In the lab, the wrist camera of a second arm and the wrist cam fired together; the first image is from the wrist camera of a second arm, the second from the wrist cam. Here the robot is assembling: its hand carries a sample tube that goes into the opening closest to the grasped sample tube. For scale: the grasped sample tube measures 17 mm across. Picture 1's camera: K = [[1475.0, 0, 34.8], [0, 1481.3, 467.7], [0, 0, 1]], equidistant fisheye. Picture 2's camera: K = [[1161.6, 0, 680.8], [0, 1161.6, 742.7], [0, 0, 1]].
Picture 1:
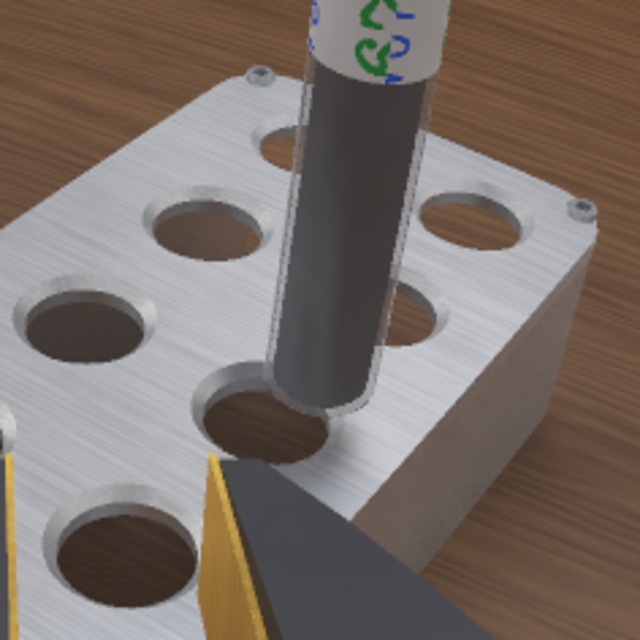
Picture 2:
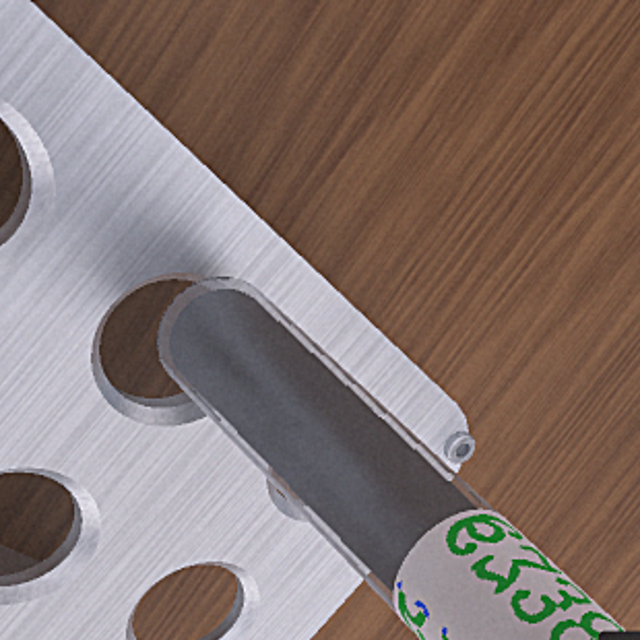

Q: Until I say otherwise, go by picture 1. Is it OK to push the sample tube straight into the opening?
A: Not yet. Move the sample tube 7 mm to the left. Then guide it straight in.
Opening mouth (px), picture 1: [267, 410]
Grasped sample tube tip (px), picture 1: [318, 382]
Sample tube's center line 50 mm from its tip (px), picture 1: [367, 96]
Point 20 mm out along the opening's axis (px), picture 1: [281, 308]
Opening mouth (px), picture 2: [177, 352]
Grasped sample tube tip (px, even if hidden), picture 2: [214, 332]
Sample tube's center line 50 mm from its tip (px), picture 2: [422, 538]
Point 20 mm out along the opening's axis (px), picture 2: [246, 428]
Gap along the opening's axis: 7 mm
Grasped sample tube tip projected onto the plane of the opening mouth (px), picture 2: [189, 306]
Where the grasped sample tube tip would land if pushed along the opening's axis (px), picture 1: [312, 418]
